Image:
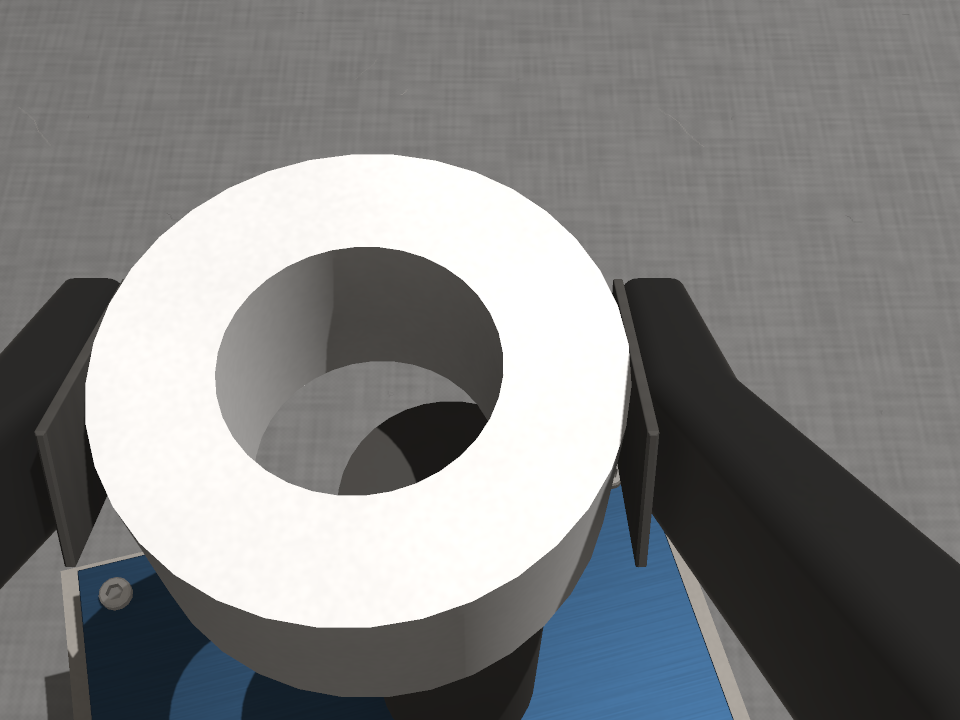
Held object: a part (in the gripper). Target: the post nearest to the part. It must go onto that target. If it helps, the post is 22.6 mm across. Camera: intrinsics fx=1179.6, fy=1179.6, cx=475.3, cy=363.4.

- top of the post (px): [449, 499]
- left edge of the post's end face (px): [337, 512]
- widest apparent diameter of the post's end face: 224 px
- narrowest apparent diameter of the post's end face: 206 px
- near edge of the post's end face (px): [463, 607]
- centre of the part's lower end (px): [376, 466]
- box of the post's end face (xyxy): [337, 402, 561, 607]
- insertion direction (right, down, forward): [0.00, 0.51, 0.86]
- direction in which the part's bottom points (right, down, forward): [0.00, 0.51, 0.86]
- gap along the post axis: 6.0 mm
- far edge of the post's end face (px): [437, 402]

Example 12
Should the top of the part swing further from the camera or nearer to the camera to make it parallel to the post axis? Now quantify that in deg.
0°

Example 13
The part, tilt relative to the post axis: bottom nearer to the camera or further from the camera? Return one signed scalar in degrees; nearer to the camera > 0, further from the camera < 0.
0
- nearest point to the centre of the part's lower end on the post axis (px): [448, 474]

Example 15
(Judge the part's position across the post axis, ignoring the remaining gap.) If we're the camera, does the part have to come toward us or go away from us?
toward us

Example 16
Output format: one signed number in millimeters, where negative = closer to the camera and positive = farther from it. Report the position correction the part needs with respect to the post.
-1.7
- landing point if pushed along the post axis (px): [381, 492]
